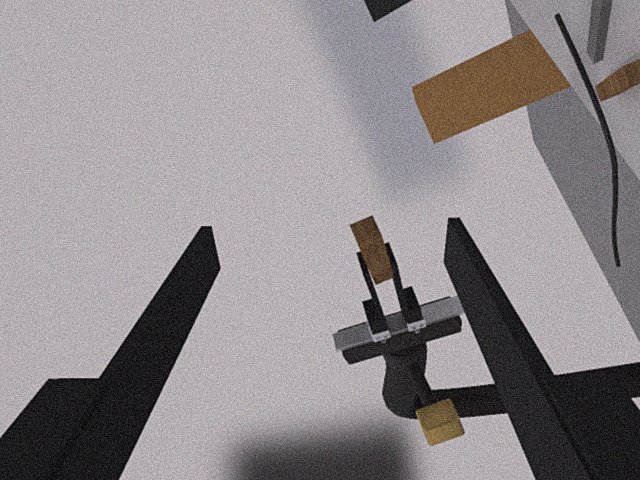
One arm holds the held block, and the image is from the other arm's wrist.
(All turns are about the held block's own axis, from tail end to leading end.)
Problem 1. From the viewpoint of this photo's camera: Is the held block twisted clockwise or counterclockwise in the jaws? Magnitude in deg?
Counterclockwise, 5°
